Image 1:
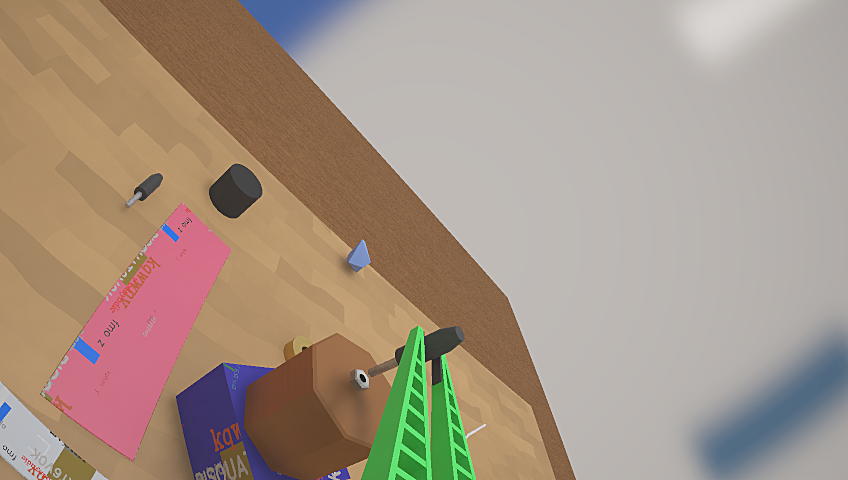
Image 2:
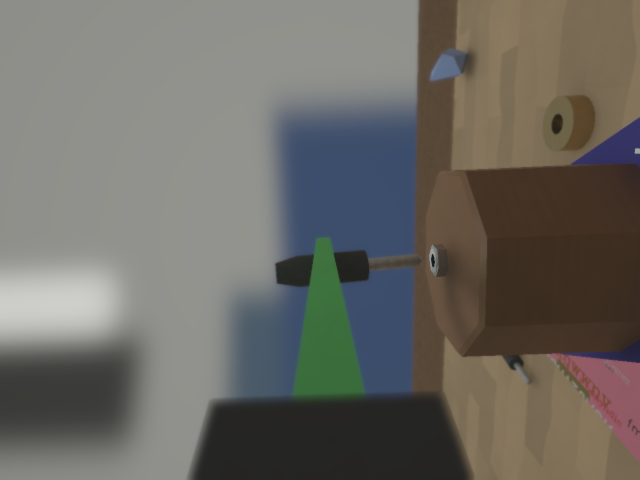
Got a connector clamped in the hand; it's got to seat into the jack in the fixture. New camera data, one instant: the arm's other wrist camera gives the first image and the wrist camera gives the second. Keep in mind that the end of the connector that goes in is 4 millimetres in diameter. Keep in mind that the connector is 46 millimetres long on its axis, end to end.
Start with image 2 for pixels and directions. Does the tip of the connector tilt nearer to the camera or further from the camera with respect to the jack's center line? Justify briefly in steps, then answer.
If it were straight, the connector would be seen about 77° from end-on
It's seen about 70° from end-on
Its rear end leans 77 - 70 = 7° nearer to the camera, so its tip points further from the camera
So: Further

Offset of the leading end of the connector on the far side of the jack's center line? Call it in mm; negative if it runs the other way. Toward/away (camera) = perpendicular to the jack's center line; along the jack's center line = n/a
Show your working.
Image 2: tip at [419, 260], jack at [433, 260]
Image 1: tip at [370, 373], jack at [362, 378]
Let g be the gap along the axis, d the offset away from image 2's camera, and s the offset downward in image 2
s ≈ -0.4 mm
In image 2 it looks 4.1 mm out along the axis: 0.97 g + 0.26 d = 4.1
In image 1 it looks -0.4 mm across the axis (down is positive): -0.89 d - 0.45 s = -0.4
Solving: g = 4.1 mm, d = 0.7 mm
So: +0.7

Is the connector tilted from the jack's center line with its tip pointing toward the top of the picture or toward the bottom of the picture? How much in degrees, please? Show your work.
Tip at [419, 260]
30 mm back along its center line: [328, 268]
If it were straight, that would be at [327, 263]
The difference has a component of 4.8 px toward the bottom of the picture
At about 3.13 px/mm, that's 4.8 / 3.13 = 1.5 mm
Its rear end leans asin(1.5 / 30) = 3° that way, so its tip points toward the top of the picture
So: Up, 3°

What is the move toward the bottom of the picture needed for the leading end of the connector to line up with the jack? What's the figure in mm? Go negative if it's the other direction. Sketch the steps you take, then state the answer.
Tip at [419, 260], jack at [433, 260]
Gap along the axis ≈ 4.1 mm
Pushed straight in, it lands at [432, 259]
Its miss has a component of 1.1 px toward the top of the picture
Scale that way ≈ 3.11 px/mm
Offset = 1.1 / 3.11 = 0.4 mm
So: +0.4
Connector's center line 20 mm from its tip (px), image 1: [406, 357]
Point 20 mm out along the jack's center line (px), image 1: [398, 358]
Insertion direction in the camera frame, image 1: [-0.80, 0.54, 0.26]
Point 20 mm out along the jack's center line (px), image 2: [370, 263]
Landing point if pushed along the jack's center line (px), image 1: [363, 377]
